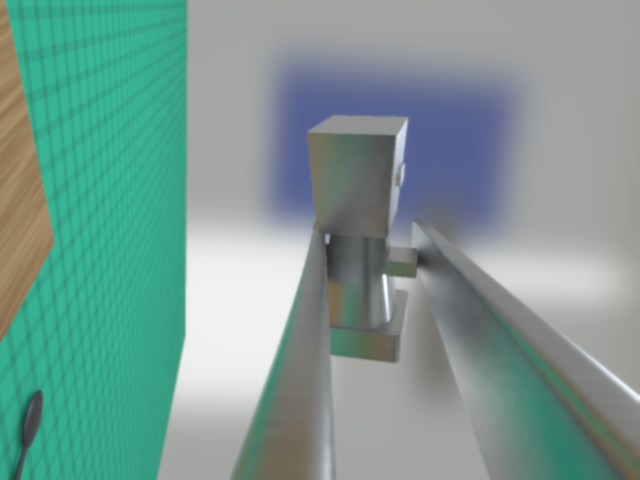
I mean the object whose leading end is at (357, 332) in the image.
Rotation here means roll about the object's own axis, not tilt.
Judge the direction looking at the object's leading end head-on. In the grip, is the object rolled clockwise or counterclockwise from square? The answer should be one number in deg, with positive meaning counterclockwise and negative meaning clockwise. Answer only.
13.5
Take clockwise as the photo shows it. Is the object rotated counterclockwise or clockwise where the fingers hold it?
Clockwise
